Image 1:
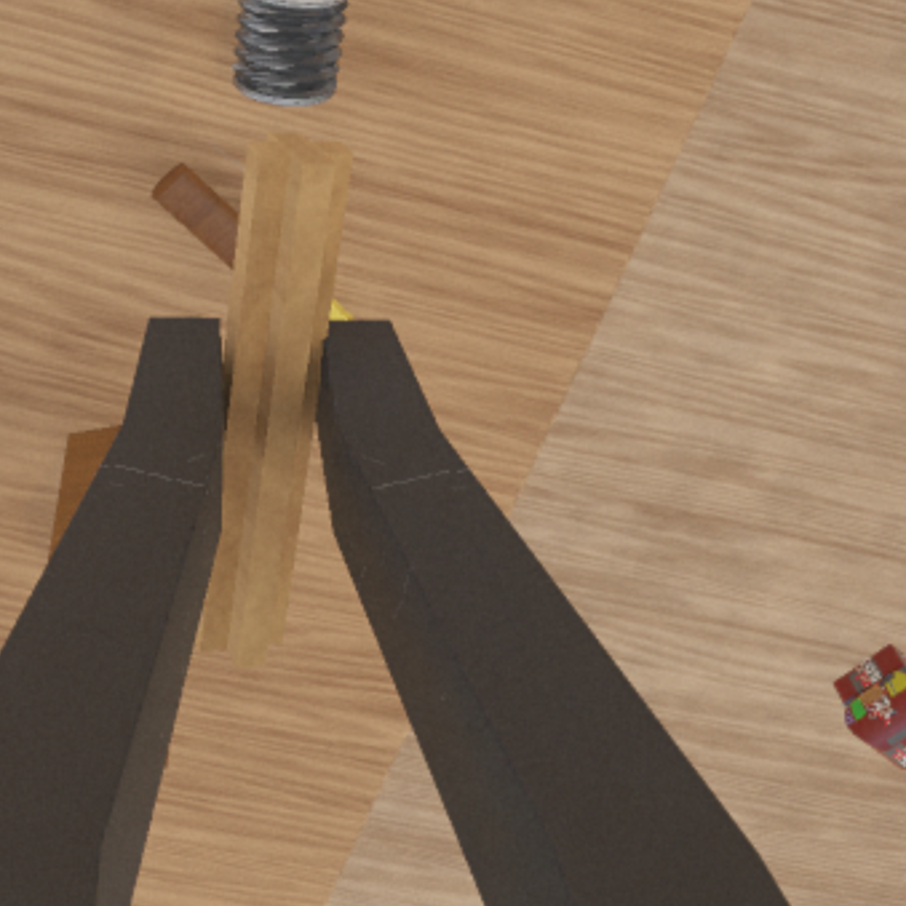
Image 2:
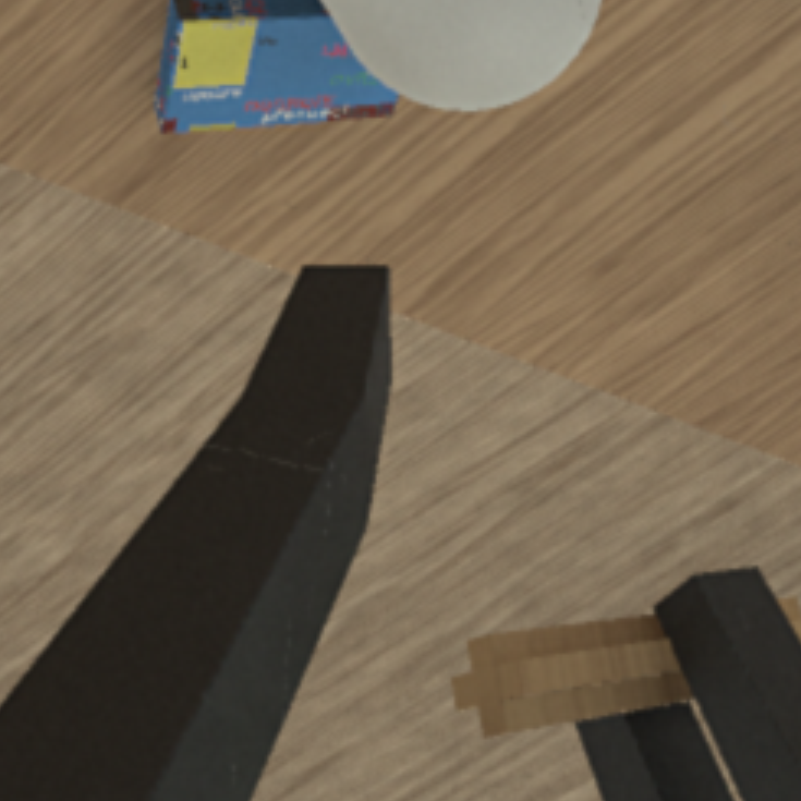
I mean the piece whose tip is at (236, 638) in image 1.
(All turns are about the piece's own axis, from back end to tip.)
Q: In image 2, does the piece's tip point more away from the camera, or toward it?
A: Toward
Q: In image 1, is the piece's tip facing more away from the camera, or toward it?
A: Away
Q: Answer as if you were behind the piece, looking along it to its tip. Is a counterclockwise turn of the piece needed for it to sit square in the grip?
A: No
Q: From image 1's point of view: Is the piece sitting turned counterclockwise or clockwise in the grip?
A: Counterclockwise
